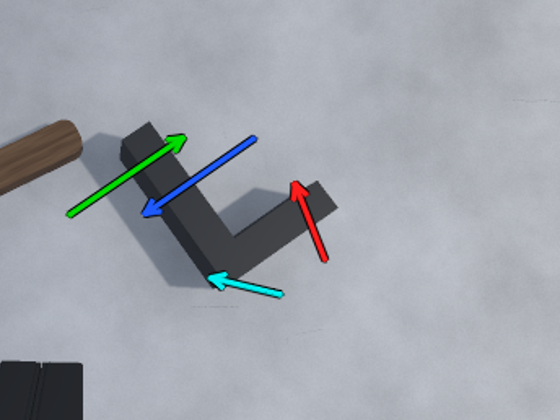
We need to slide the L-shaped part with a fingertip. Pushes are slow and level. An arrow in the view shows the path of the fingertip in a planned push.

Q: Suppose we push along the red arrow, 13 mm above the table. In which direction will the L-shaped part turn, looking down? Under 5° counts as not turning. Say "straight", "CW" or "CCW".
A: CCW
